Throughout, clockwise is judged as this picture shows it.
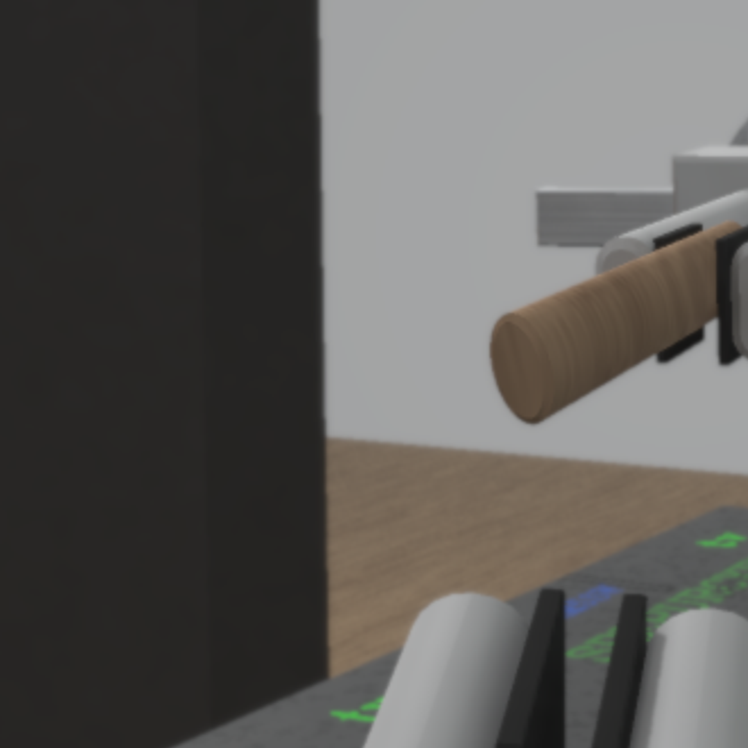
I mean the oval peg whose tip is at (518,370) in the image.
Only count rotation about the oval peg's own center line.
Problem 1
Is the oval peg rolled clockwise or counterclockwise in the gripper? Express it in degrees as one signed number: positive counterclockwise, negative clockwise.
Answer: +13
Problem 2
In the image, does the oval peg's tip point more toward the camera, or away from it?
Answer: toward
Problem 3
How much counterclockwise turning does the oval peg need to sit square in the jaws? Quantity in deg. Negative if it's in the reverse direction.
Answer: -13
